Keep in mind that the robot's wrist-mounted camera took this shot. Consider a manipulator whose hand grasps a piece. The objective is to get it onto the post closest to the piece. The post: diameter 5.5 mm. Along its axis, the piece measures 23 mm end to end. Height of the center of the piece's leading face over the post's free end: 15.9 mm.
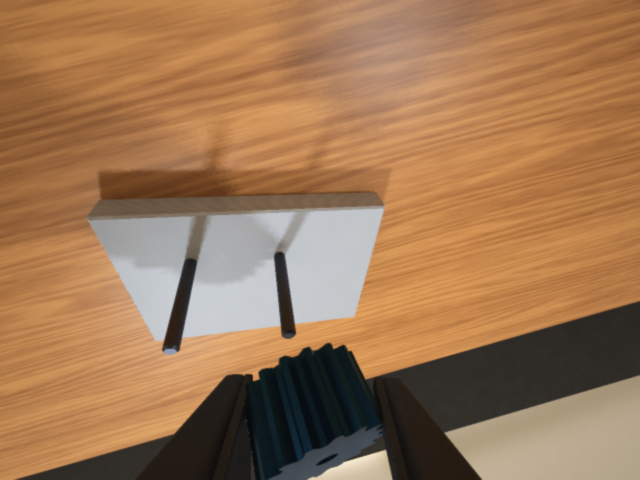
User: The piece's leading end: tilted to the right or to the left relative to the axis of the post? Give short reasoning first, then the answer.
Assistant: Leading end at (300, 377)
20 mm back along its center line: (323, 448)
If it were straight, that would be at (311, 452)
The difference has a component of 12.7 px to the right
At about 3.72 px/mm, that's 12.7 / 3.72 = 3.4 mm
Its rear end leans asin(3.4 / 20) = 10° that way, so its leading end points to the left
So: left

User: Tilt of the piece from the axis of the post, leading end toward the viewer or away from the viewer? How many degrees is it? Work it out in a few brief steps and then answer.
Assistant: Leading end at (300, 377)
20 mm back along its center line: (323, 448)
If it were straight, that would be at (311, 452)
The difference has a component of 0.3 px away from the viewer
At about 0.96 px/mm, that's 0.3 / 0.96 = 0.3 mm
Its rear end leans asin(0.3 / 20) = 1° that way, so its leading end points toward the viewer
So: 1° toward

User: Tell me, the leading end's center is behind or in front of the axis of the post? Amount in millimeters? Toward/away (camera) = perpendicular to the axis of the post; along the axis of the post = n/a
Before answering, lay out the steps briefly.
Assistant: Leading end at (300, 377), post at (289, 336)
Gap along the axis ≈ 15.9 mm
Pushed straight on, it lands at (294, 333)
Its miss has a component of 1.4 px toward the viewer
Scale that way ≈ 1.46 px/mm
Offset = 1.4 / 1.46 = 1.0 mm
So: 1.0 mm in front
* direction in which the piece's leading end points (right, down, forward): [-0.36, -0.62, 0.70]
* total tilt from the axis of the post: 10°
